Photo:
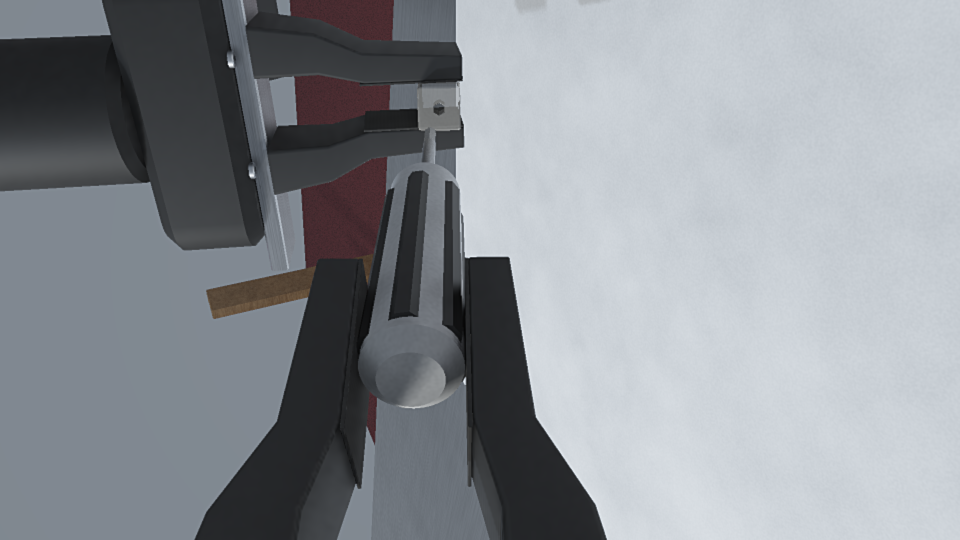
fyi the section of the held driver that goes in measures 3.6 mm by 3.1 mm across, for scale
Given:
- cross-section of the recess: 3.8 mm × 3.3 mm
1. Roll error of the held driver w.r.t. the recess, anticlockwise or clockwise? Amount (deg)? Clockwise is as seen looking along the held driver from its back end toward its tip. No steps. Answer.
0°
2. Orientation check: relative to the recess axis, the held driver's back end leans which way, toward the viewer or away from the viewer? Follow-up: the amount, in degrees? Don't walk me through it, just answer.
Away, 1°
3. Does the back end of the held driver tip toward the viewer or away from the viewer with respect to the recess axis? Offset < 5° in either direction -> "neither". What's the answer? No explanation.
neither
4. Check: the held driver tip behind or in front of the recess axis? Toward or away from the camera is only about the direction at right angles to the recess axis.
Behind
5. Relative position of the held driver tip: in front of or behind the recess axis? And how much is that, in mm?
Behind, 4.4 mm
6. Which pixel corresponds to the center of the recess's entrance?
(439, 109)
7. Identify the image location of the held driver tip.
(430, 132)
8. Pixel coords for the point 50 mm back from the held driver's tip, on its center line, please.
(424, 205)
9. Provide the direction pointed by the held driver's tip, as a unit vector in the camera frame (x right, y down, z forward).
[-0.03, -0.50, 0.86]
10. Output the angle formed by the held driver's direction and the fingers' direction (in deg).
19°
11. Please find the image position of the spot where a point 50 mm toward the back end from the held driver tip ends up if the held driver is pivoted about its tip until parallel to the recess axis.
(424, 201)
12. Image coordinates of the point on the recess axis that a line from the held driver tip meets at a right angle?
(438, 118)
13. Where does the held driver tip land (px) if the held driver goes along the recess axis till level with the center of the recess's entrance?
(431, 122)
